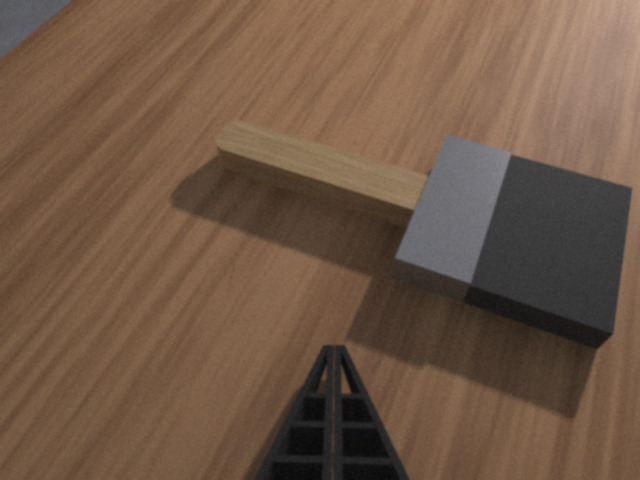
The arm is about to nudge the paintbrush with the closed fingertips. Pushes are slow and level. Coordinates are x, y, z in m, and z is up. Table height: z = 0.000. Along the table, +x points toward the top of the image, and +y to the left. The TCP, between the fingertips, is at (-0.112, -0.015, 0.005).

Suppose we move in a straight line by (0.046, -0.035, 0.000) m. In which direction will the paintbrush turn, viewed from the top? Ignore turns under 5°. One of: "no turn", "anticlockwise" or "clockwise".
no turn
